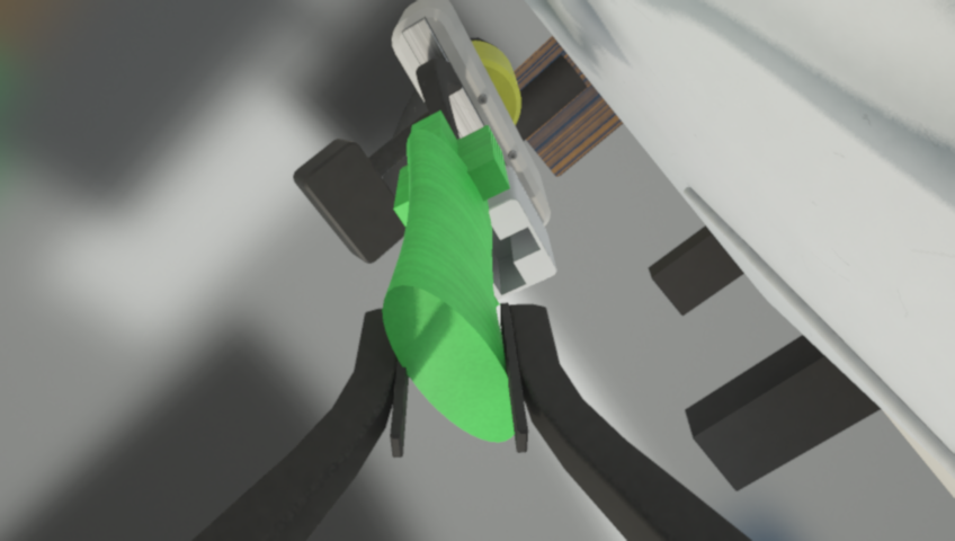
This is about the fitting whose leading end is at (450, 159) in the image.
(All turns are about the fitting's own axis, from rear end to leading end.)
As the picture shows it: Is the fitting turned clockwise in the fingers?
no
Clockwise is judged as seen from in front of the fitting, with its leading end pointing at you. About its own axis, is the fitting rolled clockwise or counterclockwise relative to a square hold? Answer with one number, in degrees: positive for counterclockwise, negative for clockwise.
-27
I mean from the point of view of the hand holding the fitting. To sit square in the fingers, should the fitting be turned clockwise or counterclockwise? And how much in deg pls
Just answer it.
clockwise, 27°
